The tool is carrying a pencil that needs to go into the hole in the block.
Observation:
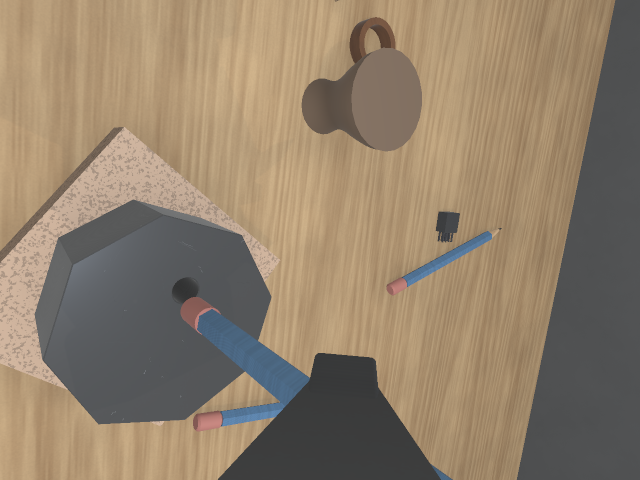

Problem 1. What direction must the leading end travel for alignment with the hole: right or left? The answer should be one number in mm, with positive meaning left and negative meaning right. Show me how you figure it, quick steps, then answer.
Leading end at [192, 308], hole at [185, 290]
Gap along the axis ≈ 7.4 mm
Pushed straight in, it lands at [184, 301]
Its miss has a component of 2.3 px left
Scale that way ≈ 3.01 px/mm
Offset = 2.3 / 3.01 = 0.8 mm
So: -0.8

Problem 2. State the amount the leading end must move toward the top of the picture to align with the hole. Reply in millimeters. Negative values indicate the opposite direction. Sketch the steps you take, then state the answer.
Leading end at [192, 308], hole at [185, 290]
Gap along the axis ≈ 7.4 mm
Pushed straight in, it lands at [184, 301]
Its miss has a component of 10.3 px toward the bottom of the picture
Scale that way ≈ 2.79 px/mm
Offset = 10.3 / 2.79 = 3.7 mm
So: 3.7

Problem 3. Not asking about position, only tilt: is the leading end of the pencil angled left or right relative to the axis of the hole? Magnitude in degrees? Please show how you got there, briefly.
Leading end at [192, 308]
50 mm back along its center line: [275, 374]
If it were straight, that would be at [269, 379]
The difference has a component of 7.3 px right
At about 4.04 px/mm, that's 7.3 / 4.04 = 1.8 mm
Its tail end leans asin(1.8 / 50) = 2° that way, so its leading end points left
So: Left, 2 deg

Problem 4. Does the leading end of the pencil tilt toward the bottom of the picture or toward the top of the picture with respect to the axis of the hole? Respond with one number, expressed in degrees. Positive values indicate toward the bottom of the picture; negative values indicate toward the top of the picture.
1
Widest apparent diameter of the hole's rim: 28 px
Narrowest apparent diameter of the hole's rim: 24 px
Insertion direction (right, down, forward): [-0.59, -0.19, 0.78]
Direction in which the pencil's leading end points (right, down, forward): [-0.62, -0.17, 0.76]
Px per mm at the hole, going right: 3.0
